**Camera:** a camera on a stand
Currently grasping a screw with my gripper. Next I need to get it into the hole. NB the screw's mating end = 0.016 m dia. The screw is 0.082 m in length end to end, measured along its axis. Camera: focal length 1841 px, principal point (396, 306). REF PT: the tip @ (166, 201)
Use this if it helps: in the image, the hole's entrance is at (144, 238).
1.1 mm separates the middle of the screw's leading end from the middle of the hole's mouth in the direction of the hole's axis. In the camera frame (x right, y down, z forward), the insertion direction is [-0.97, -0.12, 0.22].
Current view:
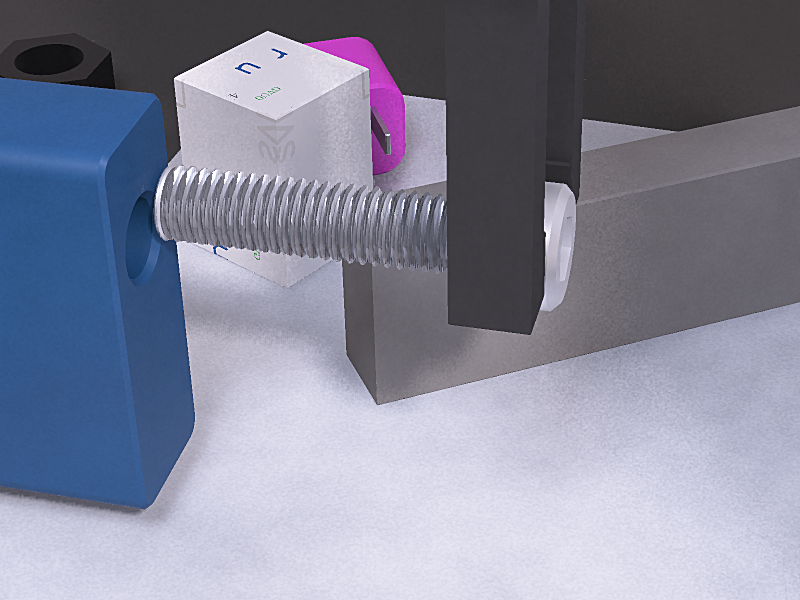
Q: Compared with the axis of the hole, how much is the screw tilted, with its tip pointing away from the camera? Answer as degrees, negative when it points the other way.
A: 0
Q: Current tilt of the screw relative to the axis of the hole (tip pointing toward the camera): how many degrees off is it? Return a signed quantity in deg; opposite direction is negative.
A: 0
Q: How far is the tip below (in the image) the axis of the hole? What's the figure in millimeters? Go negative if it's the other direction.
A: -7.9
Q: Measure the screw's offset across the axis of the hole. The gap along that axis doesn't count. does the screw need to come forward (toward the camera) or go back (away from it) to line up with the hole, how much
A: forward, 7.6 mm
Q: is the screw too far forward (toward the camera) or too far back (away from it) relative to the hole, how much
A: too far back, 7.6 mm
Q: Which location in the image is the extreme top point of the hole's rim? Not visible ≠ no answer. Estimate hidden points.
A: (148, 197)
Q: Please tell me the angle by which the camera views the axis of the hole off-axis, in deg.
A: 69
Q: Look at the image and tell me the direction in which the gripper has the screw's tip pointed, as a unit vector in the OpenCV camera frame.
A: [-0.97, -0.12, 0.22]
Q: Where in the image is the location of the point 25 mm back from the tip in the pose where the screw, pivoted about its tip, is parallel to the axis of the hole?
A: (284, 215)
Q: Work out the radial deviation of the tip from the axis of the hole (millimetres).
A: 10.9
